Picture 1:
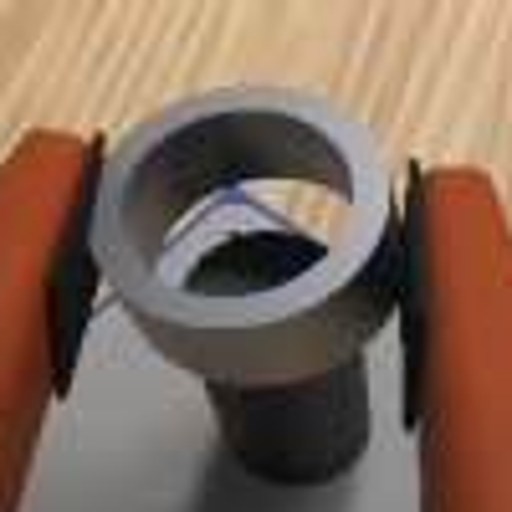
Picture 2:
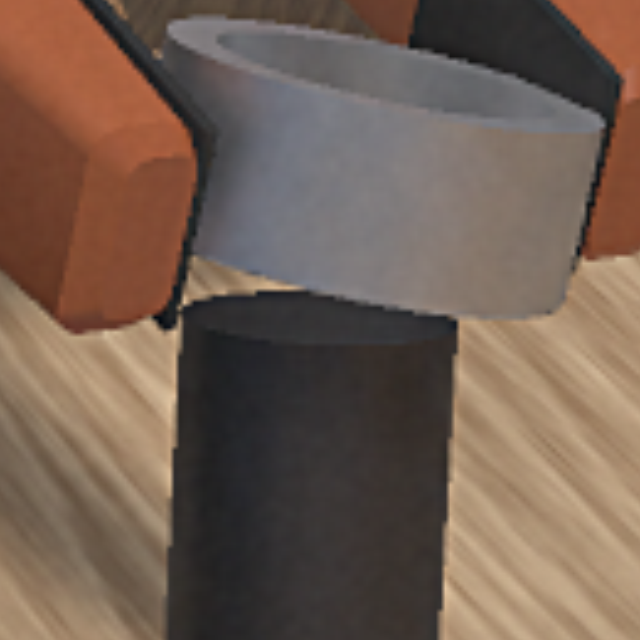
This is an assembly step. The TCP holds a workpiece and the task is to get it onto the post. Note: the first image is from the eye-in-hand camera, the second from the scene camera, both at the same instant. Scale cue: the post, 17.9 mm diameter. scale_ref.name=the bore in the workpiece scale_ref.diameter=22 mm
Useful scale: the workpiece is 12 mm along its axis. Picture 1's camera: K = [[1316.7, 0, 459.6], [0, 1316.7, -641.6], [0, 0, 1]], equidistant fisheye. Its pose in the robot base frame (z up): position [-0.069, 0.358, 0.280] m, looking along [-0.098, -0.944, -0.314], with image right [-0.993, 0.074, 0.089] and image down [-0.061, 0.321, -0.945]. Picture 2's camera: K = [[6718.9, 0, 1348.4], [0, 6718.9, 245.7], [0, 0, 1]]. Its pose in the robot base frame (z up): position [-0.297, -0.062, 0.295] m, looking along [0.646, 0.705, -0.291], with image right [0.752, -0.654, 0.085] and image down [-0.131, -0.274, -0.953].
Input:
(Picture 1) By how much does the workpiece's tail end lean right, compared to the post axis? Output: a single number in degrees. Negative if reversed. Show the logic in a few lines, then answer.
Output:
Leading end at (265, 264)
10 mm back along its center line: (240, 212)
If it were straight, that would be at (255, 219)
The difference has a component of 12.8 px left
At about 10.82 px/mm, that's 12.8 / 10.82 = 1.2 mm
Its tail end leans asin(1.2 / 10) = 7° that way, so its leading end points right
=> -7

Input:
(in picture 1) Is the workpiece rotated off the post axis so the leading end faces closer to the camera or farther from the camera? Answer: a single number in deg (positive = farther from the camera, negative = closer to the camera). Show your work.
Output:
If it were straight, the workpiece would be seen about 27° from end-on
It's seen about 34° from end-on
Its tail end leans 34 - 27 = 7° farther from the camera, so its leading end points closer to the camera
=> -7

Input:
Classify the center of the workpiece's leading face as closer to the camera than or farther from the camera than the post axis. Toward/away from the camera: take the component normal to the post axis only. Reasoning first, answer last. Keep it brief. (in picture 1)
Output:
Picture 1: leading end at (265, 264), post at (268, 304)
Picture 2: leading end at (345, 259), post at (319, 317)
Let g be the gap along the axis, d the offset away from picture 1's camera, and s the offset to the right in picture 1
s ≈ 0.5 mm
In picture 1 it looks 4.1 mm out along the axis: 0.43 g + 0.9 d = 4.1
In picture 2 it looks 3.8 mm out along the axis: 0.98 g - 0.14 d - 0.14 s = 3.8
Solving: g = 4.3 mm, d = 2.5 mm
=> Farther

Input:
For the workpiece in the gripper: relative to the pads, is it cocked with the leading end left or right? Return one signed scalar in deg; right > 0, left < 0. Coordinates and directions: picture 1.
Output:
12
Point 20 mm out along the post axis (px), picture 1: (248, 214)
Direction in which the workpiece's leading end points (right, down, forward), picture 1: [0.12, 0.93, 0.34]
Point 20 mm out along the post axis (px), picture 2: (336, 13)
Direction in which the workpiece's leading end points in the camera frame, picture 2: [-0.24, 0.96, 0.14]
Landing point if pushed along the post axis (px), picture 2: (342, 325)
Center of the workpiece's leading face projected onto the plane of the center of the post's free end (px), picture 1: (268, 282)

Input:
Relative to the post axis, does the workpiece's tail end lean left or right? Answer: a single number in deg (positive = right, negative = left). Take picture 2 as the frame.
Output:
9

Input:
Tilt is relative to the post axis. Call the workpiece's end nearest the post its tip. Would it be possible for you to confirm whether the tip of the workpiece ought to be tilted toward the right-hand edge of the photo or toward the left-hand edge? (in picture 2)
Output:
It ought to be tilted toward the right-hand edge.
